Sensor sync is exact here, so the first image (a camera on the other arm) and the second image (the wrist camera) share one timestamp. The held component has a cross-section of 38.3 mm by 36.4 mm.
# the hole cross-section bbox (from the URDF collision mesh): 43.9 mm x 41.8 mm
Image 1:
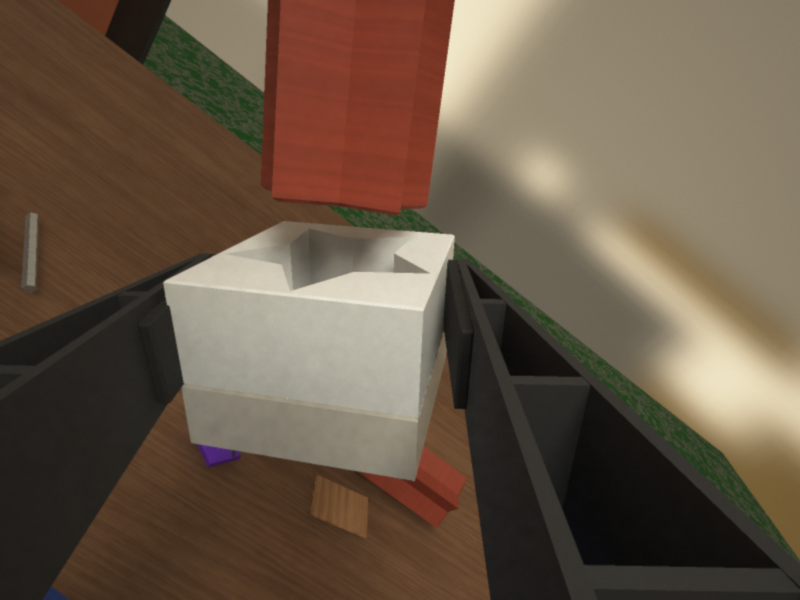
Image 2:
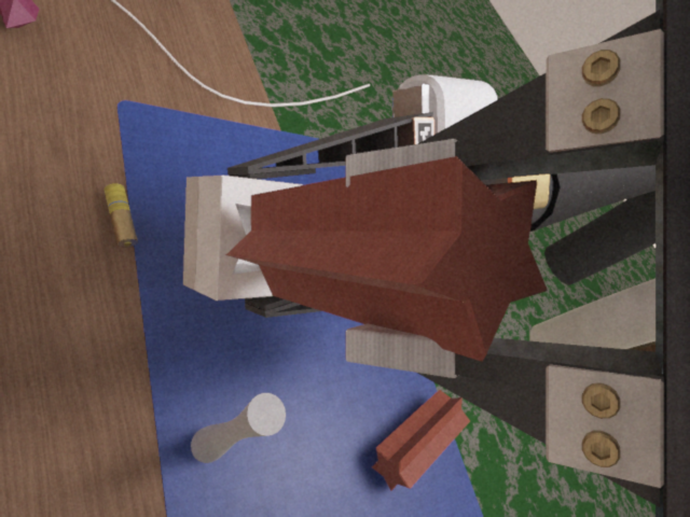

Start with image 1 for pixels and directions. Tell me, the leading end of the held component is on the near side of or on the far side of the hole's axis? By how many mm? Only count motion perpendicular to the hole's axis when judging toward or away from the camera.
5.8 mm to the far side
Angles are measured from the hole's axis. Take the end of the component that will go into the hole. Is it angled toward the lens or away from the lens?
Toward the lens
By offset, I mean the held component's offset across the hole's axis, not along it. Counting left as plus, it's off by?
-1.9 mm
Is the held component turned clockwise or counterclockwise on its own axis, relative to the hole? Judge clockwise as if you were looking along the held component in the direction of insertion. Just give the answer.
clockwise
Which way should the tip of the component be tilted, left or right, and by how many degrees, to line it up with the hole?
Right, 6 degrees
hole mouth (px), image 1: (335,253)
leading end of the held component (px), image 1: (342,201)
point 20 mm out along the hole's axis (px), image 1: (332,156)
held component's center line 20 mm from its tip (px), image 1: (351,104)
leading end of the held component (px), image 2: (275,242)
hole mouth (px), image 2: (276,239)
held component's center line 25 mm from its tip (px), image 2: (306,244)
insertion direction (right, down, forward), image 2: [-0.64, -0.12, 0.76]
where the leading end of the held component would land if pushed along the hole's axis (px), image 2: (262,239)
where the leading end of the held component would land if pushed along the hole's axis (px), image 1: (343,245)
